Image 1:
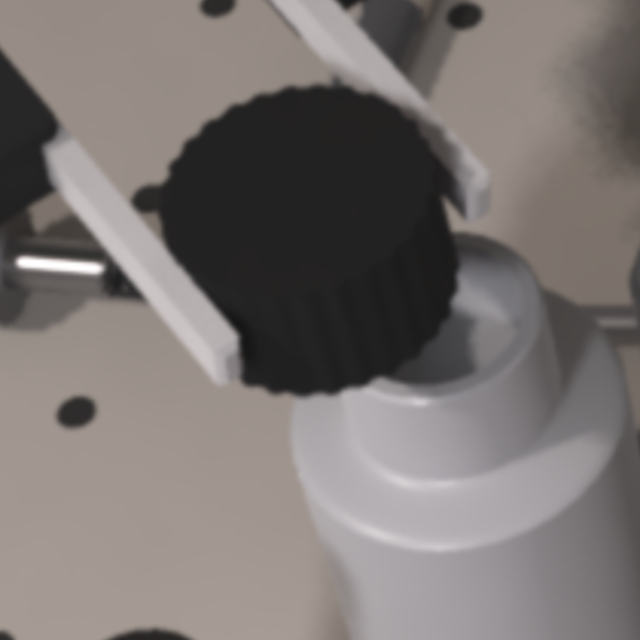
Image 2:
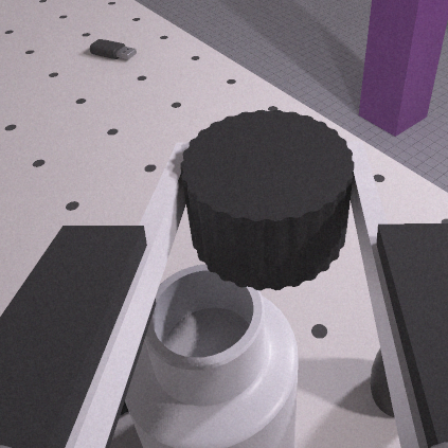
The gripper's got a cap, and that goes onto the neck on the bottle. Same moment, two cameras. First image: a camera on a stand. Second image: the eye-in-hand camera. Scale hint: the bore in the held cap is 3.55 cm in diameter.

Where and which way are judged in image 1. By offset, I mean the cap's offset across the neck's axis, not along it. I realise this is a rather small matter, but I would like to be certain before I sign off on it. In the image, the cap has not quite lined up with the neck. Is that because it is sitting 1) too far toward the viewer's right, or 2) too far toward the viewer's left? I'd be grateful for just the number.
2

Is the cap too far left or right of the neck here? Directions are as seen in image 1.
left

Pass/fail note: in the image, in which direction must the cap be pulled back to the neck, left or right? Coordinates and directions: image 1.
Right

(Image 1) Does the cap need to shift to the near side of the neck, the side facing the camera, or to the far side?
far

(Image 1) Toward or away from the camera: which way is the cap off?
Toward the camera
